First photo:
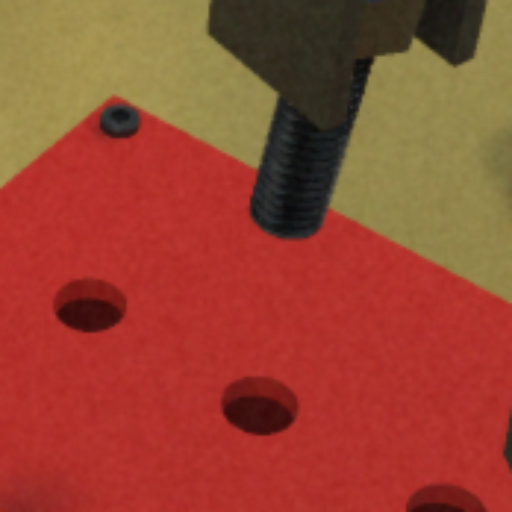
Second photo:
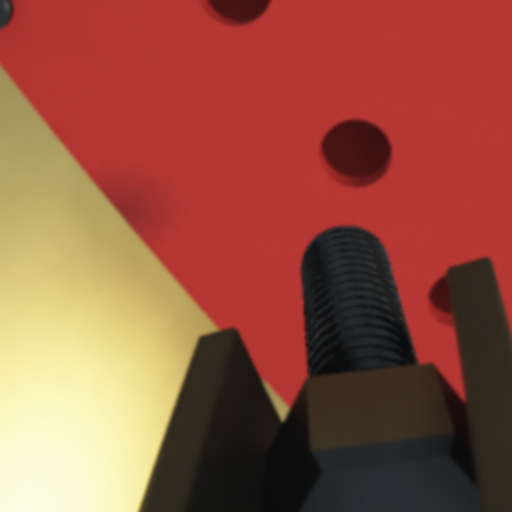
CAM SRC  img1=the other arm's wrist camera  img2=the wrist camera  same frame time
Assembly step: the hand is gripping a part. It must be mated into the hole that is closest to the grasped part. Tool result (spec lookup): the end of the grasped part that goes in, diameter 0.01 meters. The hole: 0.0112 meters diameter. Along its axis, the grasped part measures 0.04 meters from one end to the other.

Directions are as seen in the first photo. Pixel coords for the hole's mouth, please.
[259, 405]
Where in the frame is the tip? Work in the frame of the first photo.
[285, 216]
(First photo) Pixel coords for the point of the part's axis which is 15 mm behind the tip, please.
[311, 125]
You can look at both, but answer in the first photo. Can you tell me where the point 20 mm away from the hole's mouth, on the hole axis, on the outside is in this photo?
[273, 309]
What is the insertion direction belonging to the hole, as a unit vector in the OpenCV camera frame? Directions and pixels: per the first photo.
[0.01, 0.65, 0.76]
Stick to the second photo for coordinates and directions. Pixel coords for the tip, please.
[344, 263]
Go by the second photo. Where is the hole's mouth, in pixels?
[355, 153]
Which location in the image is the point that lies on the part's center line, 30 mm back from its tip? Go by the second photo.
[375, 441]
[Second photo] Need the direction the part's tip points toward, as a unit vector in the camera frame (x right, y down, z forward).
[-0.12, -0.45, 0.89]
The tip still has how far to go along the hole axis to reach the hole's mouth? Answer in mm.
37 mm
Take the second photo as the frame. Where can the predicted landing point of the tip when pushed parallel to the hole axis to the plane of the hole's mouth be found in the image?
[354, 151]
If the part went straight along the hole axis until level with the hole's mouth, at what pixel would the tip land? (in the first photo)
[257, 403]
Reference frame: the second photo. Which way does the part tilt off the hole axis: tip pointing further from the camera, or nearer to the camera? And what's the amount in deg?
further, 0.7°
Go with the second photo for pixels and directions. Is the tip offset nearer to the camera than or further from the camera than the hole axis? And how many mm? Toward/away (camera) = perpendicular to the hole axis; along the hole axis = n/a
0 mm
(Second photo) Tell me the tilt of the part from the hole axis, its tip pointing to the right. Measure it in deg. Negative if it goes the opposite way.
-6.7
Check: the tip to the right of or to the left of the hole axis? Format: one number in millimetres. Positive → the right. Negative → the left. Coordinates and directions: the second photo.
0
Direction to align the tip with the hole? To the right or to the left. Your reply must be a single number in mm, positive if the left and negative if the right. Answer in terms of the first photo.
0
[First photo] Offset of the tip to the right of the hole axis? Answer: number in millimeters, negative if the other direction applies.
0
